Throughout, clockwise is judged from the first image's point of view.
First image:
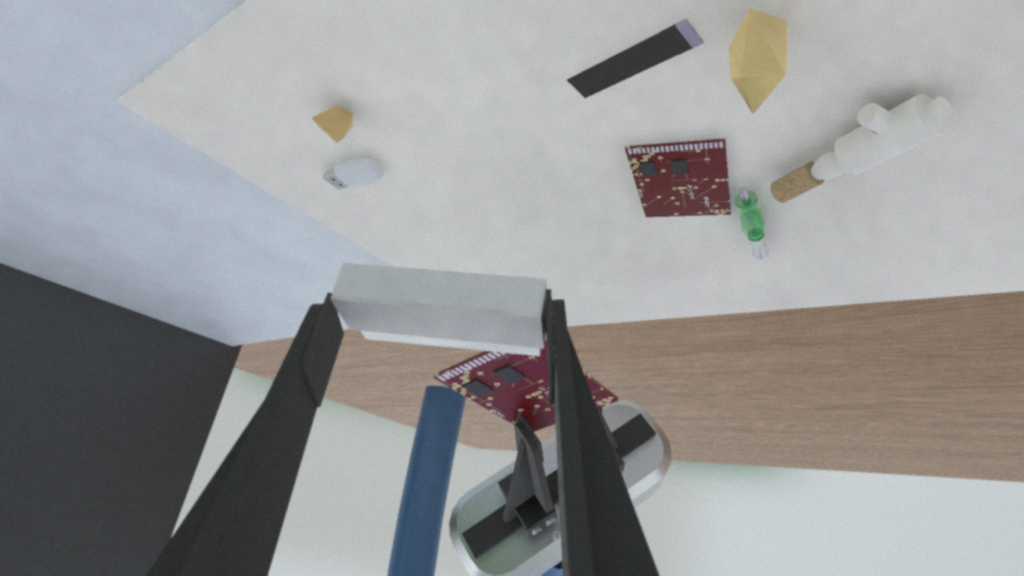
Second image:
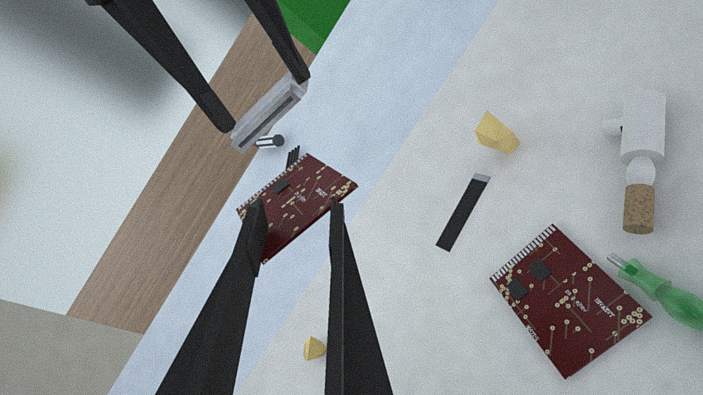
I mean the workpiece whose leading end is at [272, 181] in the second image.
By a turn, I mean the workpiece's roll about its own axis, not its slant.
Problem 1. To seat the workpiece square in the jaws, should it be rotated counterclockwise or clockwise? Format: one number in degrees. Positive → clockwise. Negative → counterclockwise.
-32
